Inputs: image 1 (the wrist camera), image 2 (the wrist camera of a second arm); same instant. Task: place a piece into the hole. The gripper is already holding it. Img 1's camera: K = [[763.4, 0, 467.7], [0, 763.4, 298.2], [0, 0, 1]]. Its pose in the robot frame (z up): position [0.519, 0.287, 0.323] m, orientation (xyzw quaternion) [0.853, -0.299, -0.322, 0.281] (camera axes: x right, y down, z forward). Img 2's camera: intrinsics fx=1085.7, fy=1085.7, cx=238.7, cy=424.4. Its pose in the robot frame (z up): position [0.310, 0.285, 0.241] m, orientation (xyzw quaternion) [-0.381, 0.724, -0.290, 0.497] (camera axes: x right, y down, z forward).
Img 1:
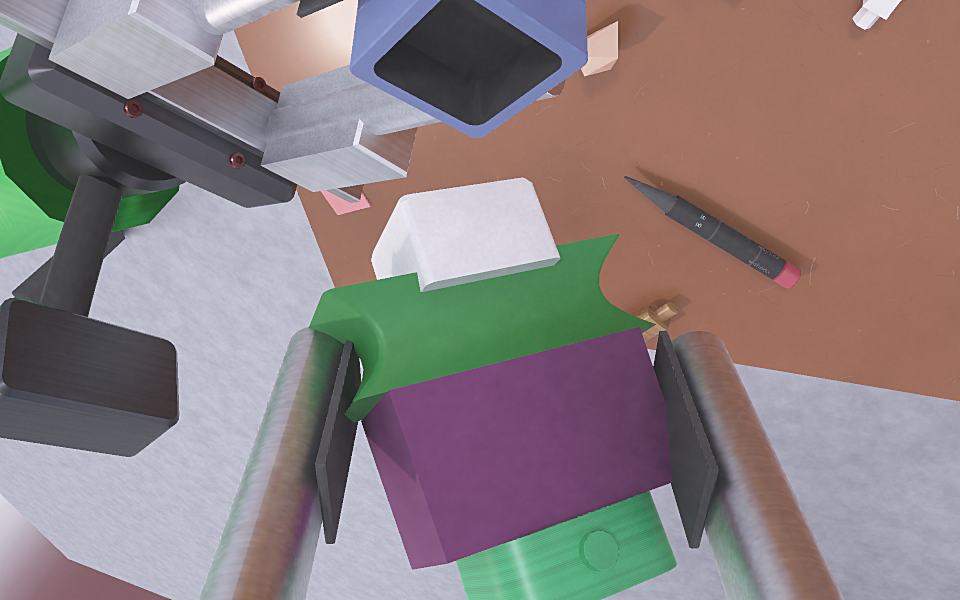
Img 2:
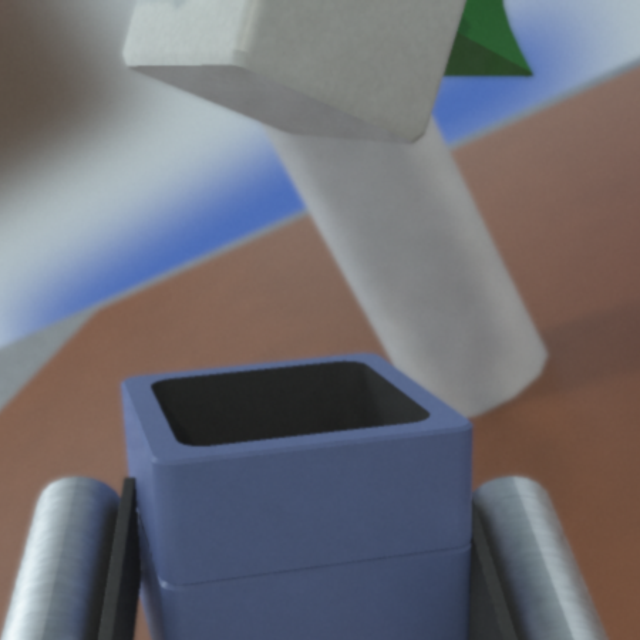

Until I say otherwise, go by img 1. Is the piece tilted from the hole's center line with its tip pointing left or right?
Left

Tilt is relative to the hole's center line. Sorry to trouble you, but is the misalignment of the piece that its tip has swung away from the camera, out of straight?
No

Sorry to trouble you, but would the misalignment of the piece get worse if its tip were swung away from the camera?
No

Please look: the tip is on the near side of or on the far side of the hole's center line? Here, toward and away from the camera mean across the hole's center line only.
Far side

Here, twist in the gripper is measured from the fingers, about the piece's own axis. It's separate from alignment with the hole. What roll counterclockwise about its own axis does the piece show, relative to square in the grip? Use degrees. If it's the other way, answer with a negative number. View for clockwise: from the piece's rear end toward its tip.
-19.1

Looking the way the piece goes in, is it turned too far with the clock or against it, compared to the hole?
Against it

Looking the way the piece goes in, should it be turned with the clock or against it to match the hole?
With it

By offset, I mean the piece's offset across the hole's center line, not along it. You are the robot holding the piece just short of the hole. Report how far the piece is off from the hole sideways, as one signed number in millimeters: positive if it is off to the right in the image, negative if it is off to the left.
-2 mm

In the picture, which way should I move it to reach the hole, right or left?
right
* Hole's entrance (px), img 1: [466, 66]
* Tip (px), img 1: [446, 217]
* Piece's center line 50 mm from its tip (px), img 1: [540, 493]
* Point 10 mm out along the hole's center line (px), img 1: [464, 108]
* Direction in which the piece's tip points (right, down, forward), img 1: [-0.31, -0.92, 0.26]
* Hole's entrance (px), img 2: [281, 398]
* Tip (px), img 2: [267, 104]
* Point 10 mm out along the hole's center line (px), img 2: [277, 313]
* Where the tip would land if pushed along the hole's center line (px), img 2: [279, 405]
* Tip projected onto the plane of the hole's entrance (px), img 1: [454, 72]

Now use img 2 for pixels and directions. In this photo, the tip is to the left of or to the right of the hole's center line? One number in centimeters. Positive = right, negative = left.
0.0

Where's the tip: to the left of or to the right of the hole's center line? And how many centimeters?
0.0 cm
